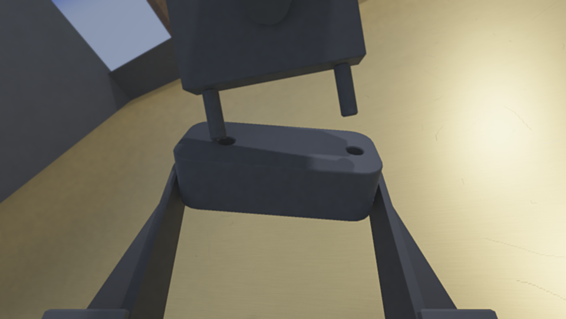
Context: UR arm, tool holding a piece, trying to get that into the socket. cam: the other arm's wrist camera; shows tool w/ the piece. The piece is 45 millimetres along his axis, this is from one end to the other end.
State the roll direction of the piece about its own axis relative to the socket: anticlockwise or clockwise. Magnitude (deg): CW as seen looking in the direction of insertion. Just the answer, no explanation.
1° anticlockwise
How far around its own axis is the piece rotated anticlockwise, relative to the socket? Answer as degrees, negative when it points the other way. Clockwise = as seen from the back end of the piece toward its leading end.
+1
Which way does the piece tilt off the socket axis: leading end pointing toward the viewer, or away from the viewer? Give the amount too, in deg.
28° toward
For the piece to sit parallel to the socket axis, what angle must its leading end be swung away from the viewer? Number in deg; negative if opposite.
+28
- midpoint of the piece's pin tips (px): (283,127)
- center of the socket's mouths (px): (290,145)
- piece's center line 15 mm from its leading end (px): (274,79)
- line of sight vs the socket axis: 61°
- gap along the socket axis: 6 mm
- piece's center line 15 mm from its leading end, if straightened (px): (286,79)
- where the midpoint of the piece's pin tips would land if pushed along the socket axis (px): (282,145)
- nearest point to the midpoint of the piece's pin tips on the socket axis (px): (291,128)
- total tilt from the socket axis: 31°
